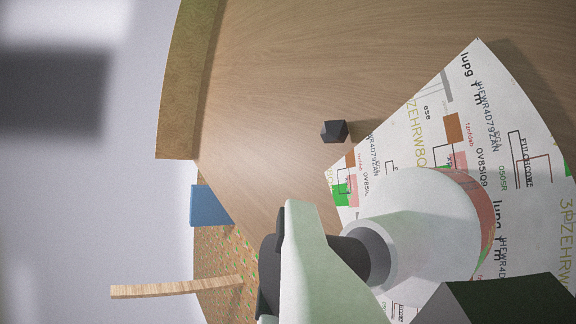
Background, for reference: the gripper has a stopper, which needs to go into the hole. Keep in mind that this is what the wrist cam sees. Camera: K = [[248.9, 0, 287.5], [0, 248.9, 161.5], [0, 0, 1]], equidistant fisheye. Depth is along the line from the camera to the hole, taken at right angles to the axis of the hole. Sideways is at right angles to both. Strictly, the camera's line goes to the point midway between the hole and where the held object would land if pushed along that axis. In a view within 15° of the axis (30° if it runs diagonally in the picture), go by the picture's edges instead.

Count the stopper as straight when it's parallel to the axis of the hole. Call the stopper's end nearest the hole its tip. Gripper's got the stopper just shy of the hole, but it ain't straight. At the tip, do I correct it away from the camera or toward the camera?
Away

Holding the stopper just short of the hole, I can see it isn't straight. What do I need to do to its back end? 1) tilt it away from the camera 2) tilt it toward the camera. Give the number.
2

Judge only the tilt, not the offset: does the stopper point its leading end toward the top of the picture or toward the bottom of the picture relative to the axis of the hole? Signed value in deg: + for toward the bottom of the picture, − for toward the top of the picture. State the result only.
5

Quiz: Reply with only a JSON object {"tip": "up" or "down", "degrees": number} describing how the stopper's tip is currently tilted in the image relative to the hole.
{"tip": "down", "degrees": 5}
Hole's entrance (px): (363, 258)
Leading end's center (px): (352, 263)
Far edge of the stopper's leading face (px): (336, 268)
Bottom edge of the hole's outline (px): (373, 289)
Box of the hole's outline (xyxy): [340, 226, 391, 289]
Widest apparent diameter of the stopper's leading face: 51 px
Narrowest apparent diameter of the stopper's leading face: 34 px
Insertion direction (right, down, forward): [0.83, 0.04, 0.55]
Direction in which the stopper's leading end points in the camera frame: [0.89, 0.08, 0.45]
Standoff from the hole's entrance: 7.7 mm
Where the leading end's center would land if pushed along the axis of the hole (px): (363, 258)
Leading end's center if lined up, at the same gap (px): (352, 263)
